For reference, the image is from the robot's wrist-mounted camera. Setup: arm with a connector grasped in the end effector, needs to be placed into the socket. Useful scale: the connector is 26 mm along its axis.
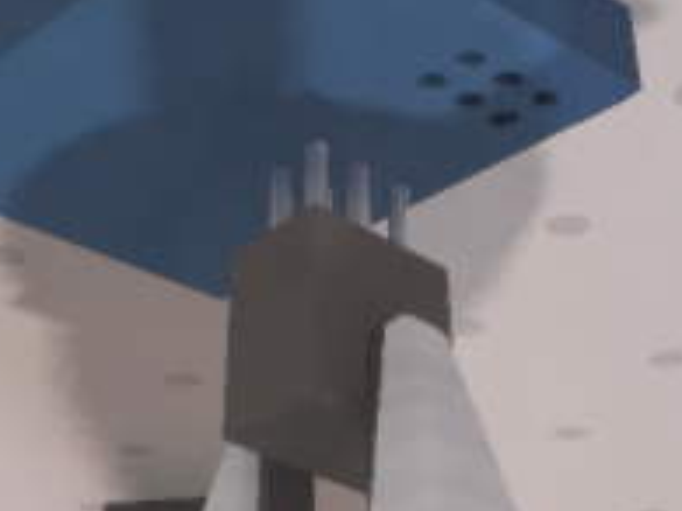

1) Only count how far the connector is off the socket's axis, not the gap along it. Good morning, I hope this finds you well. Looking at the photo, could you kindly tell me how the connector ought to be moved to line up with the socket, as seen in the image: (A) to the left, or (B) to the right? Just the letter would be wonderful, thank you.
B
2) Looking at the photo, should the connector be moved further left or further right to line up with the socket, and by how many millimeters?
Further right, 14.4 mm
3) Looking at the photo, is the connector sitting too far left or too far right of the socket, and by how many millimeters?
Too far left, 14.4 mm
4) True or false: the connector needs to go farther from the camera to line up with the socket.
False
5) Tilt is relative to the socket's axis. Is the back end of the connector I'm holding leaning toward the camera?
Yes.
